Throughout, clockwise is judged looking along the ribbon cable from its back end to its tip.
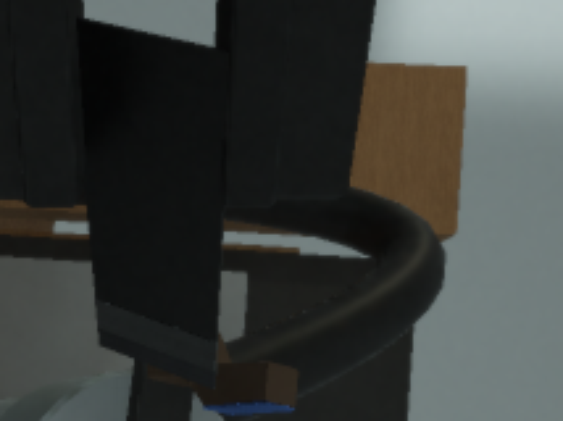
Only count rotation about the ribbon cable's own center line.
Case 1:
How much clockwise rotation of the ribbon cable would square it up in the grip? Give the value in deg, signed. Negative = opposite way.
-28.6
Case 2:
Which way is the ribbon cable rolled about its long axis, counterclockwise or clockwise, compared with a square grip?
clockwise
